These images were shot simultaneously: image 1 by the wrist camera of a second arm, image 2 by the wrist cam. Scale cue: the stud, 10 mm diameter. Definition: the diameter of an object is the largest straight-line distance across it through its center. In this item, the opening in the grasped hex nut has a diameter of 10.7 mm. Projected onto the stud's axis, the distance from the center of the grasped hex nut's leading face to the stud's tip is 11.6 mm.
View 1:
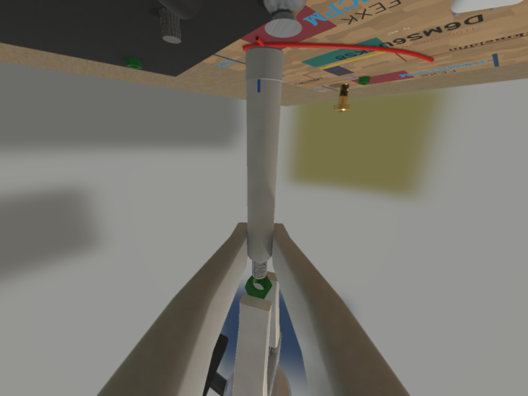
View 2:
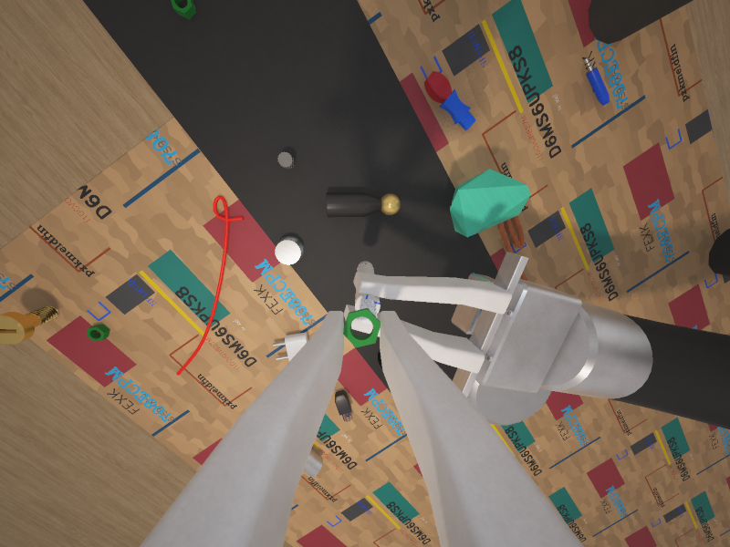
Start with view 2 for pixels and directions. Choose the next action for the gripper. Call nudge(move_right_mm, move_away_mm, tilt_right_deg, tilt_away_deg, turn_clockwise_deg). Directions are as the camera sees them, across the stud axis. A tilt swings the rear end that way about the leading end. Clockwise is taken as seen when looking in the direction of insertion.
nudge(3.2, 0.3, 1, 16, 0)
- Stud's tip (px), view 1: (259, 273)
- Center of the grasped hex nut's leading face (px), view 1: (260, 282)
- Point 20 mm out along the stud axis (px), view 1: (258, 294)
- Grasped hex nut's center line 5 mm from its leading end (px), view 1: (258, 286)
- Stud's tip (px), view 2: (368, 317)
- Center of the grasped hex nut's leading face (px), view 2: (362, 325)
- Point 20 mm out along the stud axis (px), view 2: (369, 333)
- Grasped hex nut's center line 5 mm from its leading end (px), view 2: (361, 327)
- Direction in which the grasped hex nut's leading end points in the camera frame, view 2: [0.02, 0.05, 1.00]
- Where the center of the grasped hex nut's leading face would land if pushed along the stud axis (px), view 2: (362, 316)
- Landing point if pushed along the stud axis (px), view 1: (260, 270)
